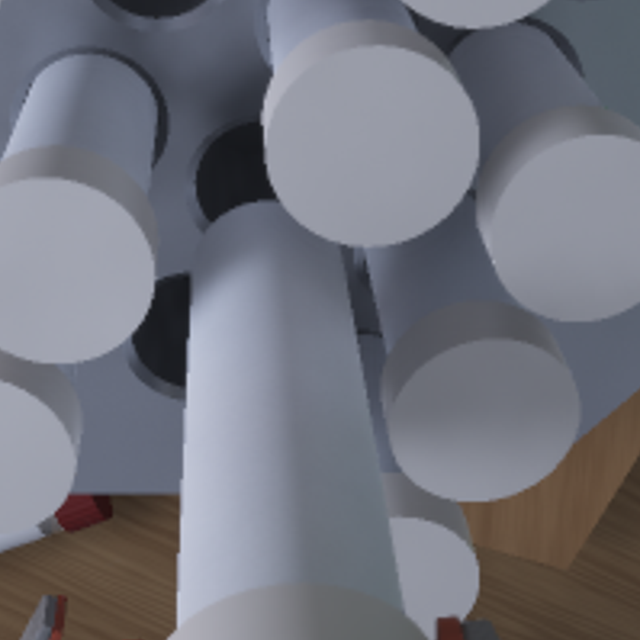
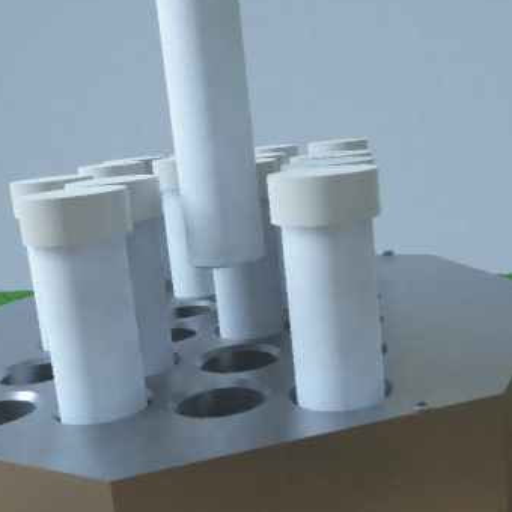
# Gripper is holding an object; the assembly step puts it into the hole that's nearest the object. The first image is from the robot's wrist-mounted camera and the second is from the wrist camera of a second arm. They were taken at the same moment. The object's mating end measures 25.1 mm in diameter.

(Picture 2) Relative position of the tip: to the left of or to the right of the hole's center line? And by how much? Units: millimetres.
Left, 0.2 mm

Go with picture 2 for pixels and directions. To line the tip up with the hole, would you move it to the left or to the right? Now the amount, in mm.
Right, 0.2 mm

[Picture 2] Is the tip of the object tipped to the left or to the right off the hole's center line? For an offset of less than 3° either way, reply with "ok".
ok

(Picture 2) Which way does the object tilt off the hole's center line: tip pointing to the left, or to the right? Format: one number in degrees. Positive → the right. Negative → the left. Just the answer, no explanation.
0

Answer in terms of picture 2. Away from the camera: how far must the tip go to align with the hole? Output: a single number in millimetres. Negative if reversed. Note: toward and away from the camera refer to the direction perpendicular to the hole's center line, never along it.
0.2

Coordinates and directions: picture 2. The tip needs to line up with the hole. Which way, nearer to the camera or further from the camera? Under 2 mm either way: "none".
none
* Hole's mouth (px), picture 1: [263, 188]
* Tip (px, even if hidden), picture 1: [267, 267]
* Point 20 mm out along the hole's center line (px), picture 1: [266, 232]
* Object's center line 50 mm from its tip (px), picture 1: [278, 430]
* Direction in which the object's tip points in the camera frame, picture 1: [-0.03, -0.30, 0.95]
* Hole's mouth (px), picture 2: [238, 357]
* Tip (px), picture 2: [227, 260]
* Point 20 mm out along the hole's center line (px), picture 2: [232, 300]
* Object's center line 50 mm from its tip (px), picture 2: [209, 106]
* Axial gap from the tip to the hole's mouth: 33.4 mm
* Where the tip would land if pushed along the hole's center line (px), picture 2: [238, 357]
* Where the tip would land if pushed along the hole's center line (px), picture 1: [261, 189]
